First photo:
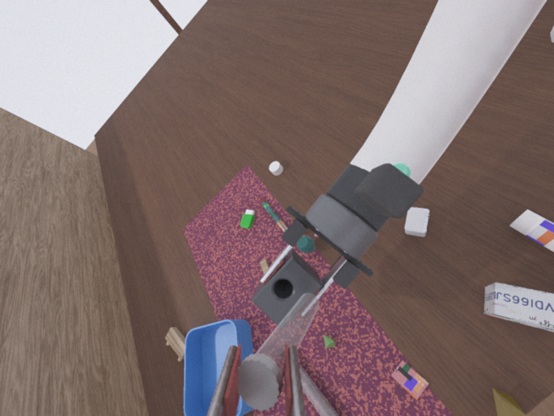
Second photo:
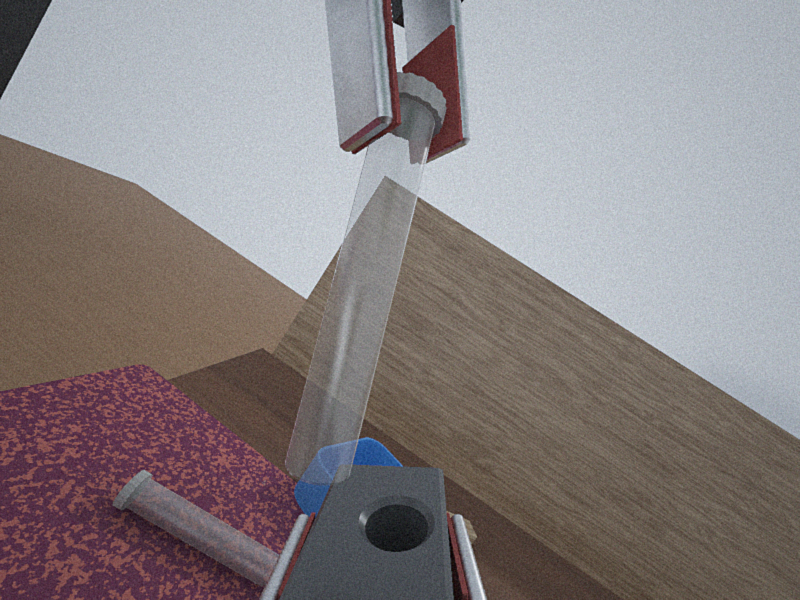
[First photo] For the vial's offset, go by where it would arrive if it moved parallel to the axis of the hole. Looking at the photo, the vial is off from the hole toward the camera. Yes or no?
No
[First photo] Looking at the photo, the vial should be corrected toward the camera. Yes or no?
Yes
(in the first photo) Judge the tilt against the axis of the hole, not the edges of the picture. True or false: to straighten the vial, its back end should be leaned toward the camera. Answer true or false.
false
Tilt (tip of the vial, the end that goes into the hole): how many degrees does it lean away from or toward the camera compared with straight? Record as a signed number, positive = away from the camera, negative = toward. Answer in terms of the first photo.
2°
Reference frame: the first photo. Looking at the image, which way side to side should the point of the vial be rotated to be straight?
Left
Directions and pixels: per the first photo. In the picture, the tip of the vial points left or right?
right
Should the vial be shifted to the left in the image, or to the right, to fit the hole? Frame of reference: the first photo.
It should be shifted to the left.
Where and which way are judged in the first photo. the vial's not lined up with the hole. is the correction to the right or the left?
to the left
